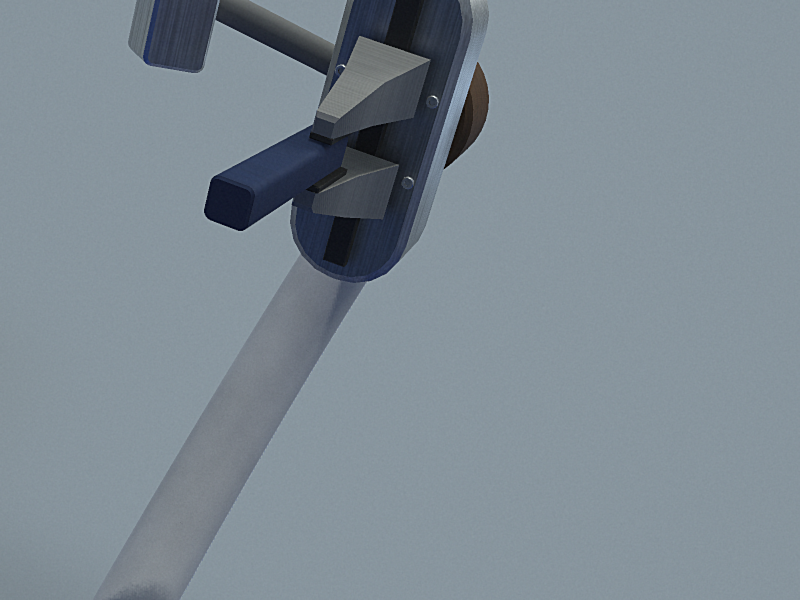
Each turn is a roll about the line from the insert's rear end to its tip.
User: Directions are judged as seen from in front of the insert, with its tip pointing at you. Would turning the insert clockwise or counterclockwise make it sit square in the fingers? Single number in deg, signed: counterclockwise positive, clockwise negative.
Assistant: 0.0
